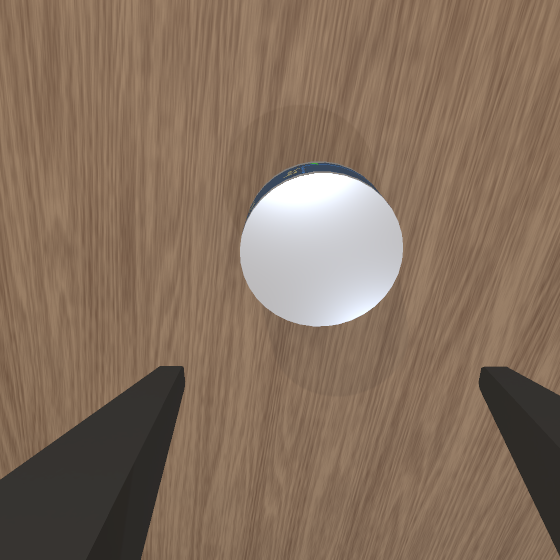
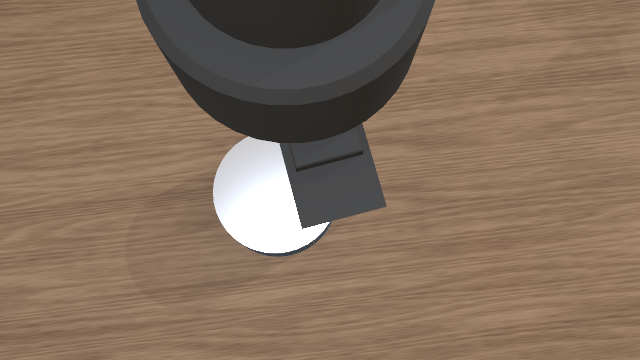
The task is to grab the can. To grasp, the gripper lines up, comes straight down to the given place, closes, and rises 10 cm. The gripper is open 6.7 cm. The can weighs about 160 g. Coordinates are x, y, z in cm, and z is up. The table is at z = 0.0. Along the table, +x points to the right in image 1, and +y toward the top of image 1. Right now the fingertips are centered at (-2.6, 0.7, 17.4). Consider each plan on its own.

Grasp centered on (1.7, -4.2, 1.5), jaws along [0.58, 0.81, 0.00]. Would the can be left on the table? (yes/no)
yes

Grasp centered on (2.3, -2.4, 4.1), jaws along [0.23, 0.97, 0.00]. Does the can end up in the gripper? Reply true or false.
false

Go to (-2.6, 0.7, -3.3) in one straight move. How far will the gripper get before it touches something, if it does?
About 13.9 cm
